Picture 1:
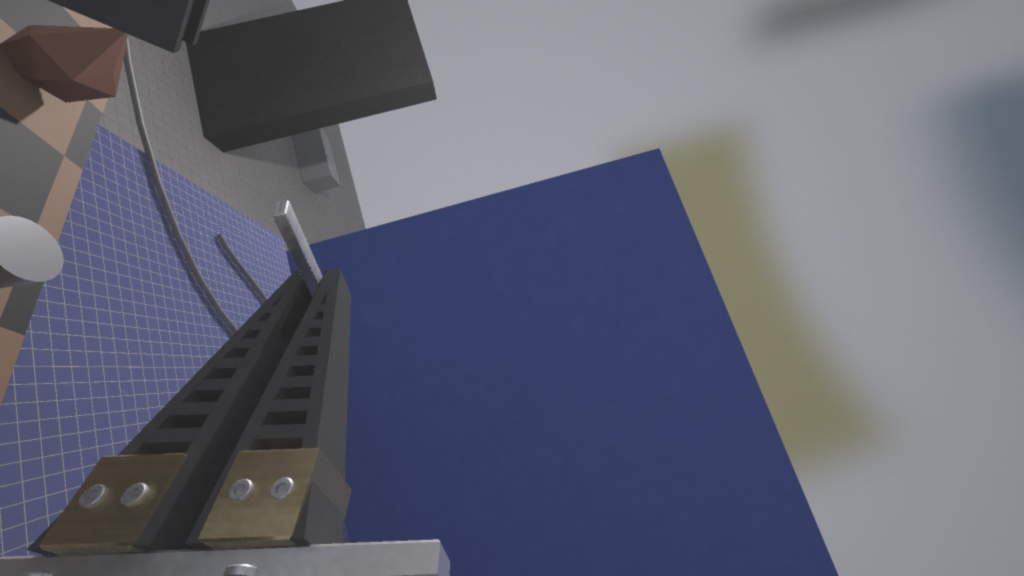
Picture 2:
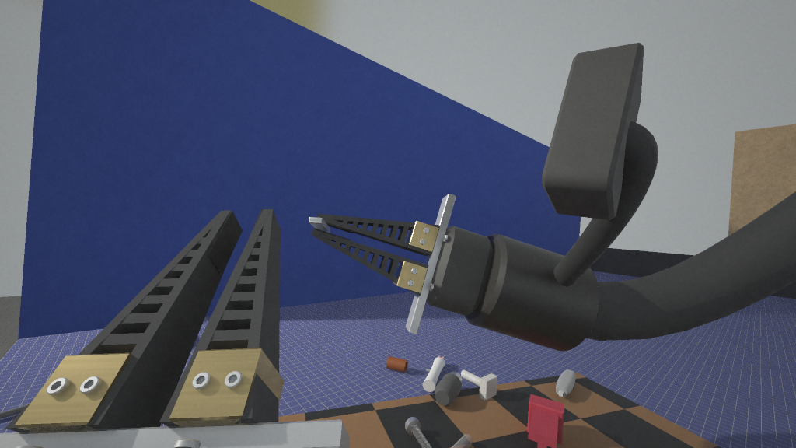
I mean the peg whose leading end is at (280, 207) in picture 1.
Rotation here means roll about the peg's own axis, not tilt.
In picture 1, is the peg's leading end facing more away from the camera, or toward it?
toward
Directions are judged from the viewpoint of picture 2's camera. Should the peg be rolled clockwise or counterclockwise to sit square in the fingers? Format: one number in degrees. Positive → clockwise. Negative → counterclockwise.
+14
